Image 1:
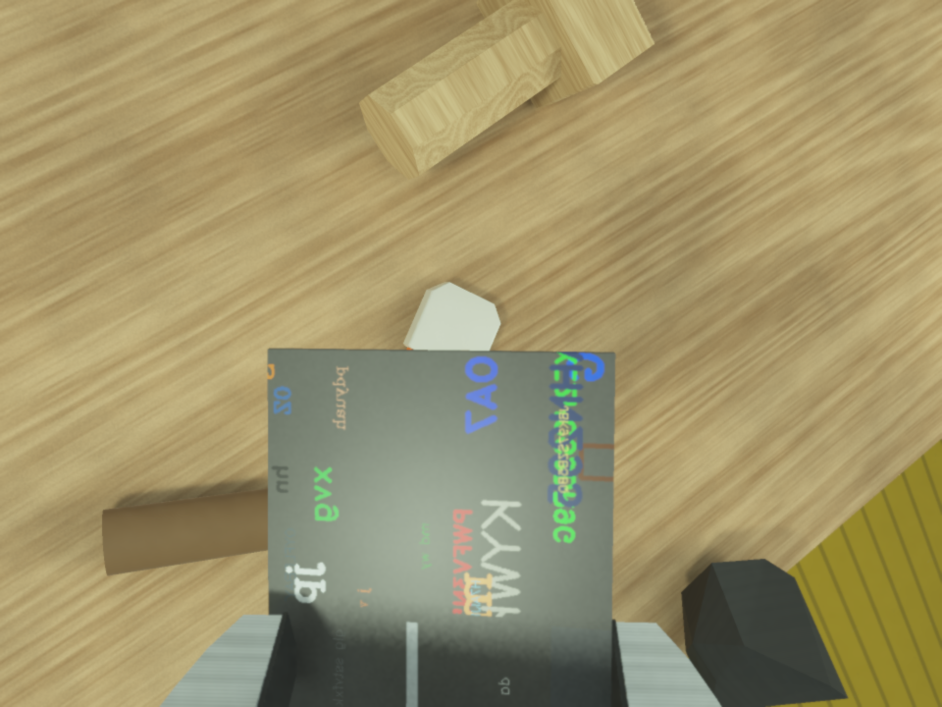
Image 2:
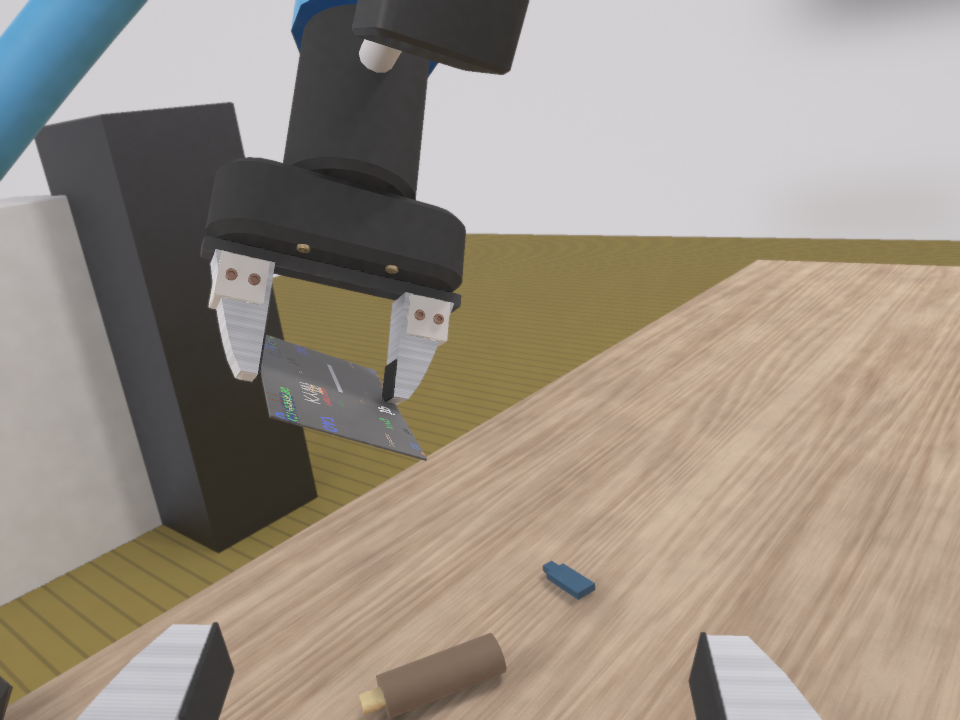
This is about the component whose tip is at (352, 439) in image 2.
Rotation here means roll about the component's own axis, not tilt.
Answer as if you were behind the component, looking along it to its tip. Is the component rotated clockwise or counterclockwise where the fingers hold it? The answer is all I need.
Counterclockwise
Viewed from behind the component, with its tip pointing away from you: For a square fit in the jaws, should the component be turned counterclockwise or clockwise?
Clockwise
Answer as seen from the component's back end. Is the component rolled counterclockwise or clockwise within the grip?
Counterclockwise
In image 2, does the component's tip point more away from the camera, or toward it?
Toward
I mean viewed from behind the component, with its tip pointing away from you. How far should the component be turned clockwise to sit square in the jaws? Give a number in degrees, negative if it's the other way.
8
